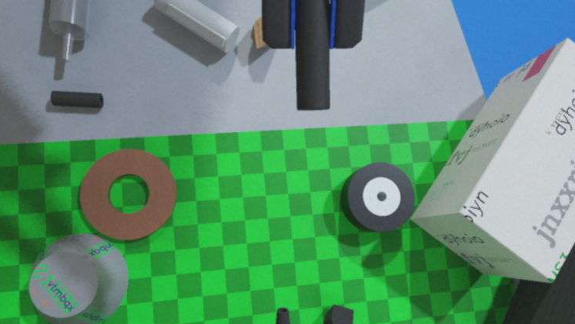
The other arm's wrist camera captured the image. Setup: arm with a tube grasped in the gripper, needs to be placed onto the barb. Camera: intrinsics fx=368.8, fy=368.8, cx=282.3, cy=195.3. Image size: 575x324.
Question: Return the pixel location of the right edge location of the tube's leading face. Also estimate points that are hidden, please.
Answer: (330, 109)
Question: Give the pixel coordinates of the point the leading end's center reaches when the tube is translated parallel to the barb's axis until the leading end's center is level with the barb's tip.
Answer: (309, 310)
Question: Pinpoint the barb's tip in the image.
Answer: (282, 310)
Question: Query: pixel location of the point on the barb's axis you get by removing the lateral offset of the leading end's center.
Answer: (282, 110)
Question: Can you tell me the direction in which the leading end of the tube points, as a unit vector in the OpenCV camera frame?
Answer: [0.03, 0.98, 0.19]
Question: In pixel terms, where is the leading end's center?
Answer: (313, 110)
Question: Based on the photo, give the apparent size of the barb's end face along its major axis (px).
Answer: 12
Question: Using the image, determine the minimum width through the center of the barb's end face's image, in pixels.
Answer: 6
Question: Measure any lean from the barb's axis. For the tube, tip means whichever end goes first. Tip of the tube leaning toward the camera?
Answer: Yes
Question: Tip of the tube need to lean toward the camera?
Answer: No
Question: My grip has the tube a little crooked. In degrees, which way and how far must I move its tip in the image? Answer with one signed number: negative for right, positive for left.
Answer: 2°
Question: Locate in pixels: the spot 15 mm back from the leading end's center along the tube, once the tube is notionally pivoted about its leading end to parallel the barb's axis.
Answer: (314, 51)
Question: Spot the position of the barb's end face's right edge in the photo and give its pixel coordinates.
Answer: (288, 310)
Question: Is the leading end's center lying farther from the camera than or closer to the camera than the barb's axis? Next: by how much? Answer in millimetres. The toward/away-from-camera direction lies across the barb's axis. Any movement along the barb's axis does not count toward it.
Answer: 0.6 mm farther
